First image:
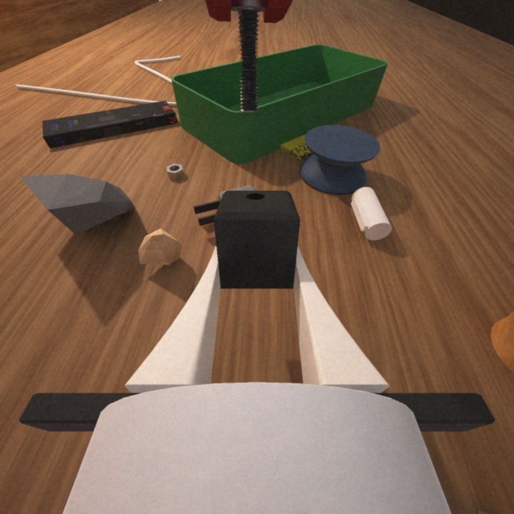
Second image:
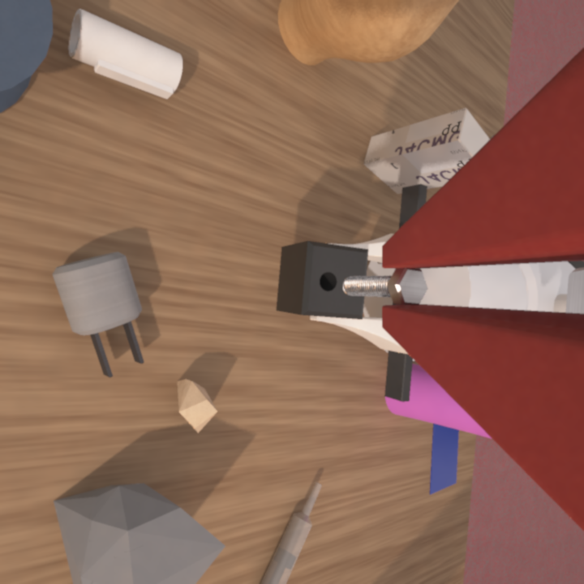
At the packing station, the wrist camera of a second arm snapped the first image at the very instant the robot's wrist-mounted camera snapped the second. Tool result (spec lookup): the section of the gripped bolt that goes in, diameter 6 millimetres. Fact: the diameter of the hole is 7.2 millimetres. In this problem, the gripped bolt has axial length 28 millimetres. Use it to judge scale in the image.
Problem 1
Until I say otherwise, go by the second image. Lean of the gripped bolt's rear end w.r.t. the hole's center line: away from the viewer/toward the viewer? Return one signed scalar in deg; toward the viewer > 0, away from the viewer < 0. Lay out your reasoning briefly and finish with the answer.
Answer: If it were straight, the gripped bolt would be seen about 29° from end-on
It's seen about 34° from end-on
Its rear end leans 34 - 29 = 5° away from the viewer, so its leading end points toward the viewer
Answer: -5
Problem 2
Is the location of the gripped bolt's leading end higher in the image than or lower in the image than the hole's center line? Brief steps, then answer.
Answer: Leading end at (350, 285), hole at (328, 281)
Gap along the axis ≈ 27.2 mm
Pushed straight in, it lands at (314, 285)
Its miss has a component of 3.9 px toward the bottom of the picture
Scale that way ≈ 2.71 px/mm
Offset = 3.9 / 2.71 = 1.4 mm
Answer: lower
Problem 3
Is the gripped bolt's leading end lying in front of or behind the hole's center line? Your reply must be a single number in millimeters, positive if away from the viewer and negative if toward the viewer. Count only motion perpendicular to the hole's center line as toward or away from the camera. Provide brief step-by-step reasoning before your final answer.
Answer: The second image: leading end at (350, 285), hole at (328, 281)
The first image: leading end at (249, 111), hole at (255, 196)
Let g be the gap along the axis, d the offset away from the second image's camera, and s the offset downward in the second image
s ≈ 1.4 mm
In the second image it looks 6.8 mm out along the axis: 0.44 g + 0.9 d - 0.01 s = 6.8
In the first image it looks 27.6 mm out along the axis: 0.95 g - 0.32 d - 0.03 s = 27.6
Solving: g = 27.2 mm, d = -5.7 mm
Answer: -5.7
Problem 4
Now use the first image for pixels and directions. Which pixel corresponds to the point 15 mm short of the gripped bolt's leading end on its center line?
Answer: (248, 52)
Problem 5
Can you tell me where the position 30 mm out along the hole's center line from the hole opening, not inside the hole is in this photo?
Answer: (255, 101)
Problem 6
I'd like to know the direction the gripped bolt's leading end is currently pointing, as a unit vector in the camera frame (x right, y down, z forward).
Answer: [-0.01, 0.79, 0.62]
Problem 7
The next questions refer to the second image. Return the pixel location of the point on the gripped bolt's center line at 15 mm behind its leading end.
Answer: (380, 286)
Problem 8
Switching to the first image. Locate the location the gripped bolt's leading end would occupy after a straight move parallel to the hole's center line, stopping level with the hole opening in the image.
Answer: (250, 191)
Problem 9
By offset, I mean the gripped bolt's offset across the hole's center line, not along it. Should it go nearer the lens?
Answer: Yes
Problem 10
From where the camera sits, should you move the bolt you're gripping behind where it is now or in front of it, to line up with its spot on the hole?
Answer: In front
